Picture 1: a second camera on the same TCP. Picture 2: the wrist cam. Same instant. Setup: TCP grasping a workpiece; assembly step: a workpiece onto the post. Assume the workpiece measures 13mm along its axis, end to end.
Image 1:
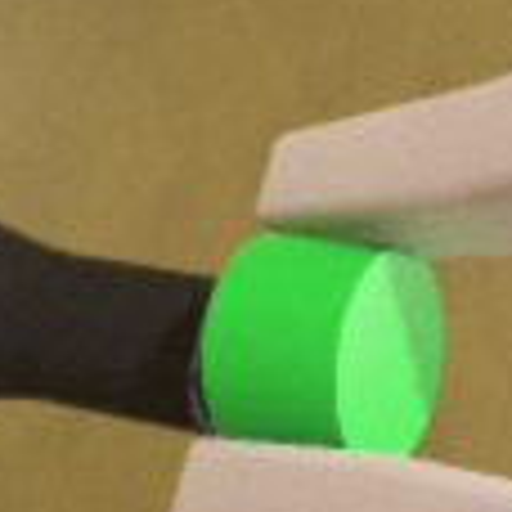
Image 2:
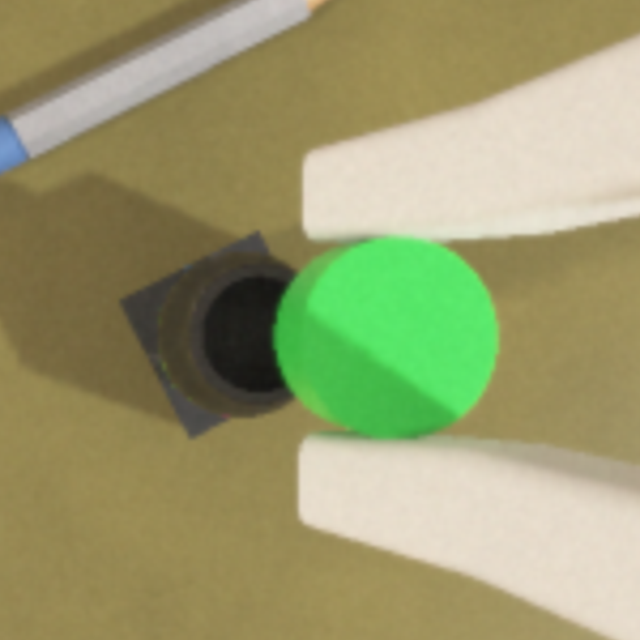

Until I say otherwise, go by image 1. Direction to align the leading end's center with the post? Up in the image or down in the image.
Down
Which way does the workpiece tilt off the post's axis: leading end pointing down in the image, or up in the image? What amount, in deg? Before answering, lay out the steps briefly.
Leading end at (259, 342)
10 mm back along its center line: (357, 355)
If it were straight, that would be at (361, 360)
The difference has a component of 4.6 px up in the image
At about 11.46 px/mm, that's 4.6 / 11.46 = 0.4 mm
Its tail end leans asin(0.4 / 10) = 2° that way, so its leading end points down in the image
So: Down, 2 deg
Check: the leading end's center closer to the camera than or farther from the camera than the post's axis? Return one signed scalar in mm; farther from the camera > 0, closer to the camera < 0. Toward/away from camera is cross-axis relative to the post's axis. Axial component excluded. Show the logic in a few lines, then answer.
Leading end at (259, 342), post at (227, 359)
Gap along the axis ≈ 8.0 mm
Pushed straight on, it lands at (182, 328)
Its miss has a component of 50.3 px closer to the camera
Scale that way ≈ 4.85 px/mm
Offset = 50.3 / 4.85 = 10.4 mm
So: -10.4
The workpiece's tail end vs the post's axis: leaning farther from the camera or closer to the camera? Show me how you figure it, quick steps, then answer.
If it were straight, the workpiece would be seen about 64° from end-on
It's seen about 59° from end-on
Its tail end leans 64 - 59 = 5° closer to the camera, so its leading end points farther from the camera
So: Closer
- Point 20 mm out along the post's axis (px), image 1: (418, 394)
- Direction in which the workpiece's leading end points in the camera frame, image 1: [-0.88, -0.09, 0.47]
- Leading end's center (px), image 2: (367, 335)
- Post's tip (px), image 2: (260, 334)
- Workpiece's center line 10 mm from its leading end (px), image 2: (391, 337)
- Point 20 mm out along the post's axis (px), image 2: (274, 334)
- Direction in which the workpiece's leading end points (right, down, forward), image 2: [-0.28, 0.03, 0.96]
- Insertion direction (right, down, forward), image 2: [-0.17, 0.05, 0.98]
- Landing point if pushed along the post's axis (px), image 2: (357, 335)
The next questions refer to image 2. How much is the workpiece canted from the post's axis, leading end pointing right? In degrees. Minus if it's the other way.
-6
